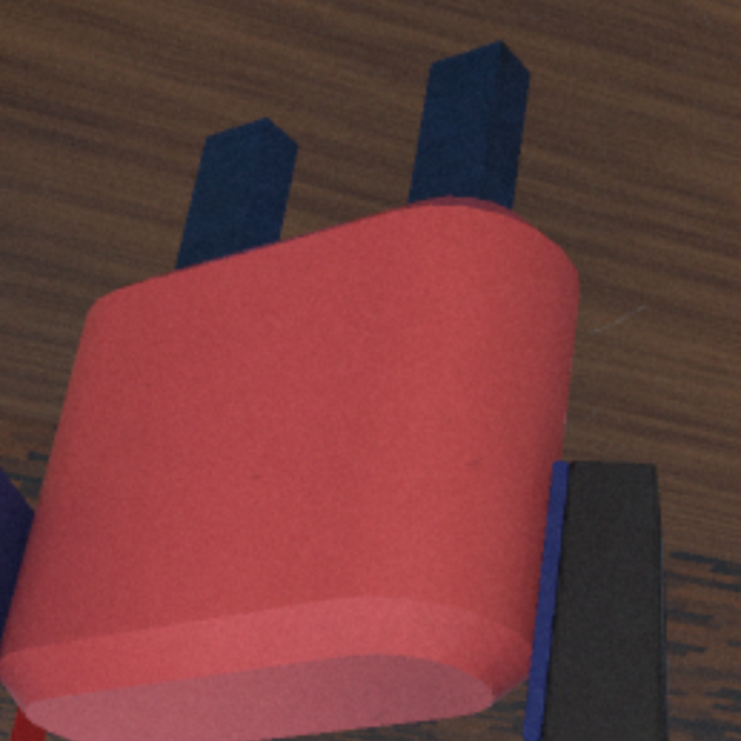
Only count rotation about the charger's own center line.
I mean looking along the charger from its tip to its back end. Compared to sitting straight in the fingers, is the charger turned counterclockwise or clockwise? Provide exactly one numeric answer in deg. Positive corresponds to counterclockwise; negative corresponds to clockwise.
-26
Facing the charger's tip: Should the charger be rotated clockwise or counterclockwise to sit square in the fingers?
Counterclockwise
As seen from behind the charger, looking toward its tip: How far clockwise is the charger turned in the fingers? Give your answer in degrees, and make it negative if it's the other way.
-26
